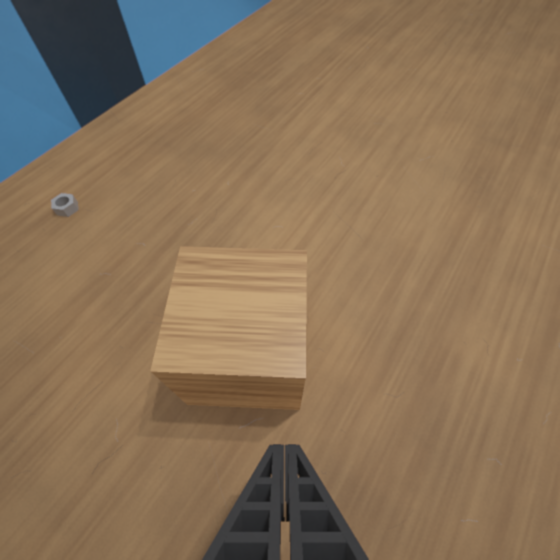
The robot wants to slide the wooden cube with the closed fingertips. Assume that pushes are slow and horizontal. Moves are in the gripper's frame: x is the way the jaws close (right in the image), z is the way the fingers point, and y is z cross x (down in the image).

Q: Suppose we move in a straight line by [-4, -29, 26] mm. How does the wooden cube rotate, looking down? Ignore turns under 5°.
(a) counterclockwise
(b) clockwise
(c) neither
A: a
